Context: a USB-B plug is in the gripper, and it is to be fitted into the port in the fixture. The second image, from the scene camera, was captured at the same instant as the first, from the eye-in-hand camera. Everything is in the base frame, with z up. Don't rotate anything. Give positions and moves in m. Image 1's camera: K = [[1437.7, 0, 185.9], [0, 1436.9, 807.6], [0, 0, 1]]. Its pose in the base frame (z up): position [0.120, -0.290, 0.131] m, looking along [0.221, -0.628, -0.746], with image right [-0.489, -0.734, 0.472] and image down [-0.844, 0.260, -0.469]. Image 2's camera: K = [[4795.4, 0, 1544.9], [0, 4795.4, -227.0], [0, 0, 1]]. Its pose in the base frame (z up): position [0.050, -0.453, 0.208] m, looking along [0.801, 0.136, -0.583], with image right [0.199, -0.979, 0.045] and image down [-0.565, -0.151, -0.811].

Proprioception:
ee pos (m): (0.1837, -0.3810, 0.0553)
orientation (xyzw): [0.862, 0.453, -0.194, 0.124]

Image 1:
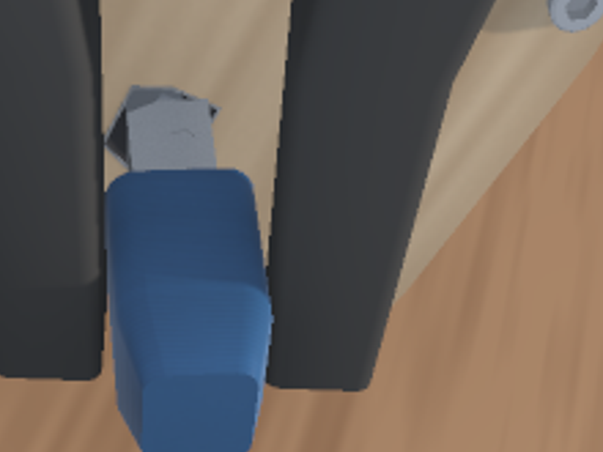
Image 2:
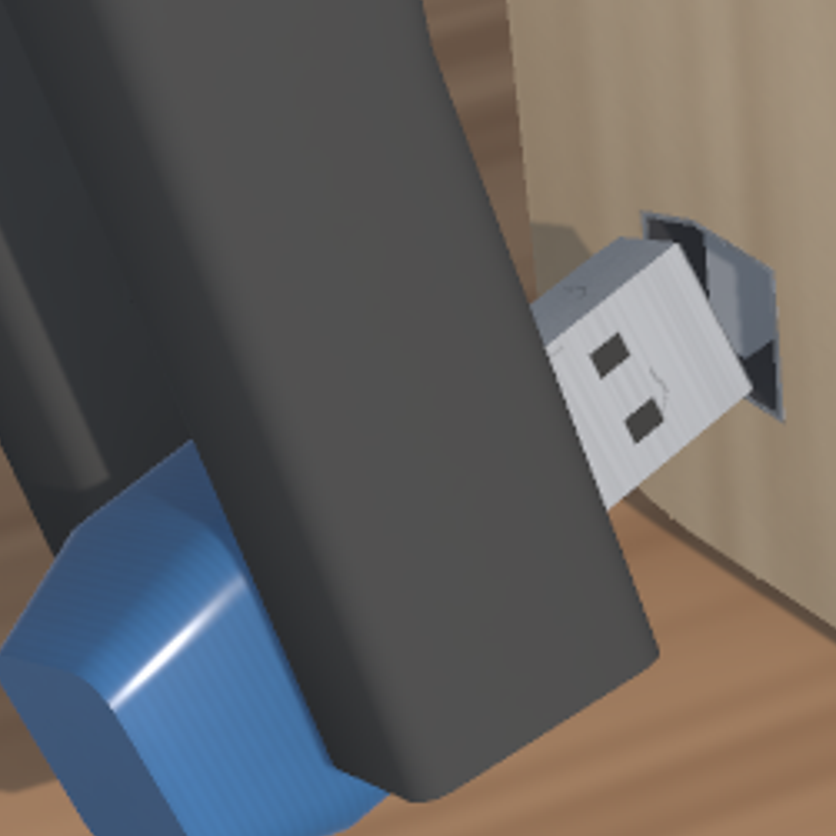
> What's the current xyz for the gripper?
(0.1837, -0.3810, 0.0553)

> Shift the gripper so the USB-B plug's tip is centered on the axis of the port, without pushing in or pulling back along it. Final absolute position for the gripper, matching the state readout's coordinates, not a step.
(0.1837, -0.3811, 0.0539)
